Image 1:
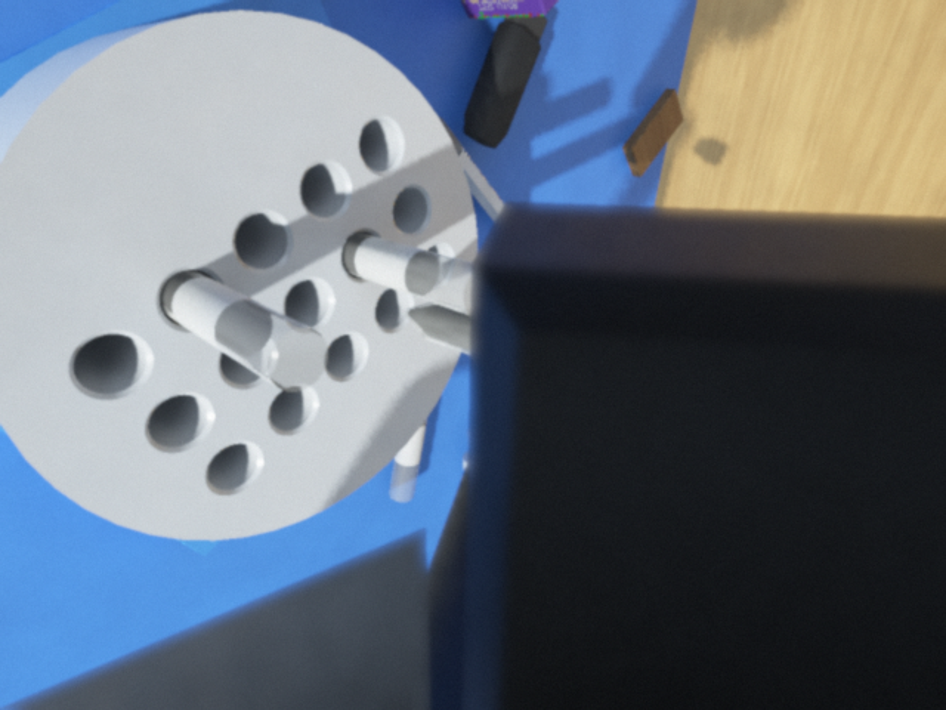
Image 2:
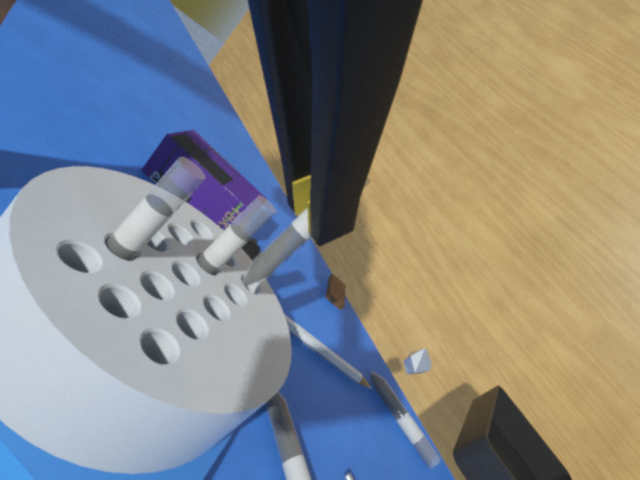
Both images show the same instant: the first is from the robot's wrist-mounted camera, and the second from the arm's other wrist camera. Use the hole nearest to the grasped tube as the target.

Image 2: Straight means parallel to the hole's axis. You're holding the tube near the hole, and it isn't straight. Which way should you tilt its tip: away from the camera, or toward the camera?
away

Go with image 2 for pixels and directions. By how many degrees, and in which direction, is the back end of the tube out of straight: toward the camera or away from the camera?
3°, away from the camera
